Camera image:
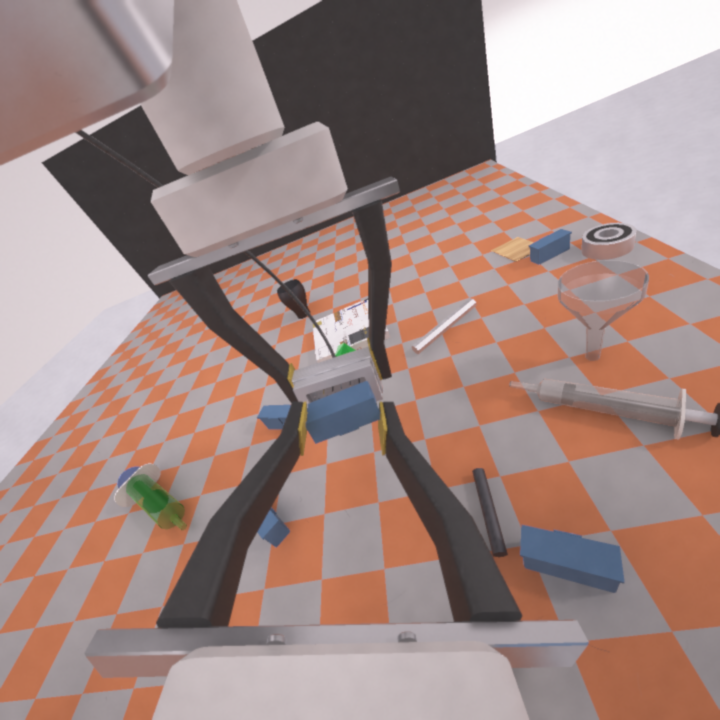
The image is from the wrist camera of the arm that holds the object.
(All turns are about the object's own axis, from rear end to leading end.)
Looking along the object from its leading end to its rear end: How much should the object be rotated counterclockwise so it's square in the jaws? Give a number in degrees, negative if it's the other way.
22.8
